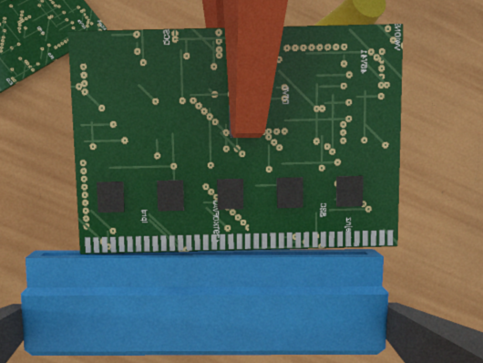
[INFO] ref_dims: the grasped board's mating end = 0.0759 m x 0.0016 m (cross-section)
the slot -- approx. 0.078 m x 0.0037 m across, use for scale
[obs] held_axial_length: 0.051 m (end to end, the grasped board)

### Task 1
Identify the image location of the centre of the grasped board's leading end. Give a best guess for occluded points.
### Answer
(239, 250)

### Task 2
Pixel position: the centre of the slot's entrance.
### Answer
(204, 253)

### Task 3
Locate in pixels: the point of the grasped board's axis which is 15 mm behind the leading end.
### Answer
(238, 187)

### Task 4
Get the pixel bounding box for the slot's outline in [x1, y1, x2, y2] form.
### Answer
[40, 251, 368, 255]

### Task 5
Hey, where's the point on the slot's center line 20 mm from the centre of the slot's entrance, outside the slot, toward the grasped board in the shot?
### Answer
(204, 169)

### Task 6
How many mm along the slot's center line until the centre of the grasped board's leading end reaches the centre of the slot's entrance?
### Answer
0.9 mm

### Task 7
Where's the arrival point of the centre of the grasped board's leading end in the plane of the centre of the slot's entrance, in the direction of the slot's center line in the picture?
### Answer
(238, 253)

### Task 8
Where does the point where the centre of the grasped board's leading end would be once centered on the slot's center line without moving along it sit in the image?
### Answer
(204, 249)

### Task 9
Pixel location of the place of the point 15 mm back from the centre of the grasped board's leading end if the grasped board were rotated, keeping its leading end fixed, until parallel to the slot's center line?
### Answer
(239, 187)

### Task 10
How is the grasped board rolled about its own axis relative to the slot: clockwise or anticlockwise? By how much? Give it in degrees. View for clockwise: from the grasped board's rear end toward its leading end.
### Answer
1° anticlockwise

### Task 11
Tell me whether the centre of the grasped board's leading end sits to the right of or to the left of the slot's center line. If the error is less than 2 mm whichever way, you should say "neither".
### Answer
Right

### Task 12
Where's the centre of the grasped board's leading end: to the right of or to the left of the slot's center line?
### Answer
Right

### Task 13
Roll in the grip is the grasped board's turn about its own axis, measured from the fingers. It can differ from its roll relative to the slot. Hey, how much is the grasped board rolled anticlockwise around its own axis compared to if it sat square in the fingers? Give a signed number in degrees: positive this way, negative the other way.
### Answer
-11

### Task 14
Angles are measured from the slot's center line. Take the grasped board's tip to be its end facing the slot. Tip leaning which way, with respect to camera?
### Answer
Toward the camera.

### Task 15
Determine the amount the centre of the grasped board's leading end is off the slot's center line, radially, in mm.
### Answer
8.3

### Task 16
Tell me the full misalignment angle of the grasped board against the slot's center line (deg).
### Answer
2
